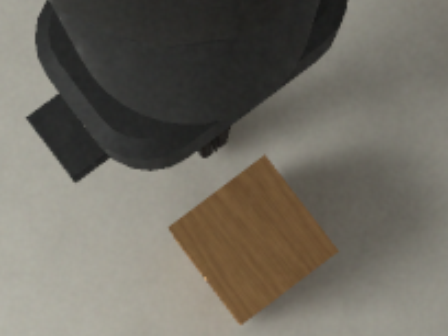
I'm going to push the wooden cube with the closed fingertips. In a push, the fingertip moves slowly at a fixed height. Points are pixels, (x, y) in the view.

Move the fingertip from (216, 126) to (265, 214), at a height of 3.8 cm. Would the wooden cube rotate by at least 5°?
Yes.
